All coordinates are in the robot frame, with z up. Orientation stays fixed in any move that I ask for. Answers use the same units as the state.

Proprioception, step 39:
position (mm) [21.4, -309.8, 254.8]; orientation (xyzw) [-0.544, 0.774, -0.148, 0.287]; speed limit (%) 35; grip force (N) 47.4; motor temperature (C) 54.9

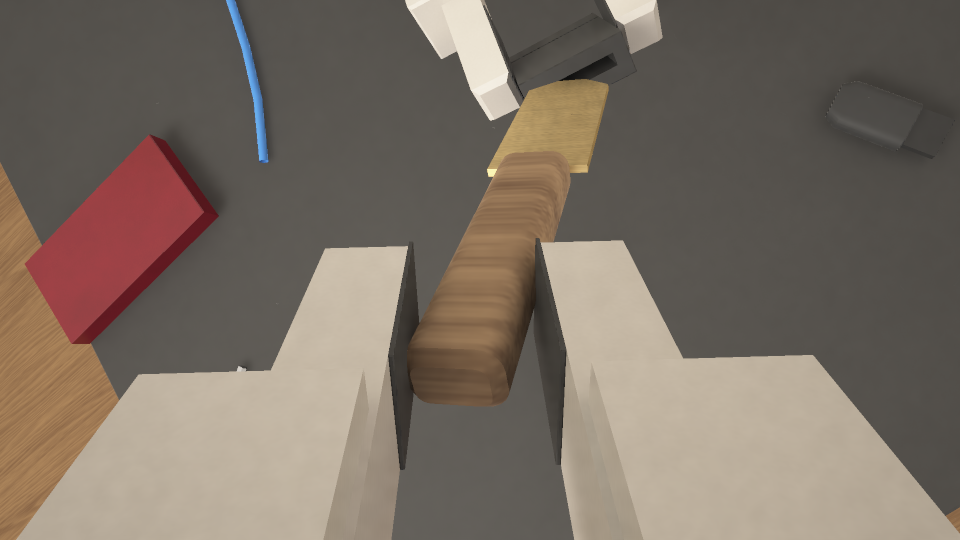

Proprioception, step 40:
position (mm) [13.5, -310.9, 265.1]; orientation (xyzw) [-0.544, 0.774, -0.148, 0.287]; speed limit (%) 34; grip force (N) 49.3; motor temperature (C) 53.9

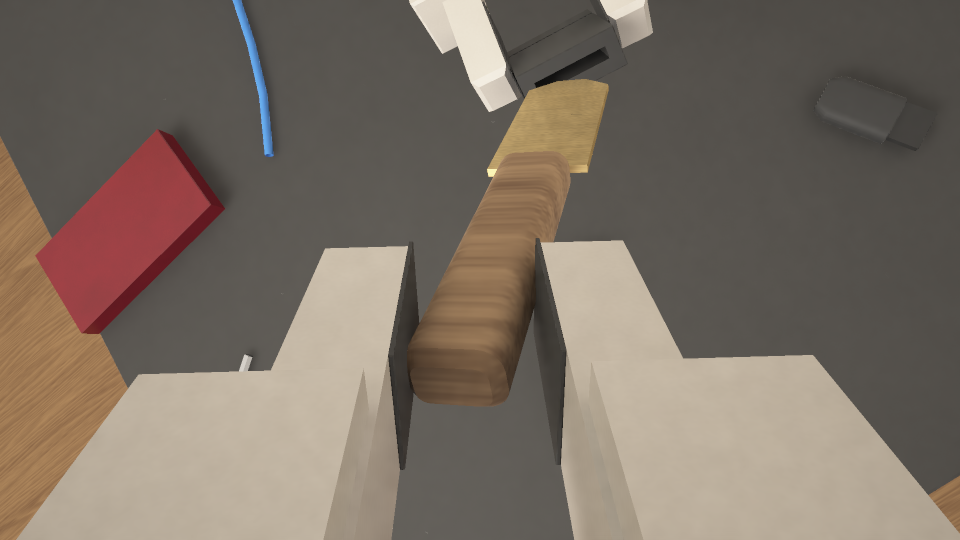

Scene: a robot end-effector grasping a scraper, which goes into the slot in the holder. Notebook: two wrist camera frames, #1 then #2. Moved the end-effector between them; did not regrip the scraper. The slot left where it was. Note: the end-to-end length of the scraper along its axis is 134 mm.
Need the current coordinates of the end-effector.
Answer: [13.5, -310.9, 265.1]
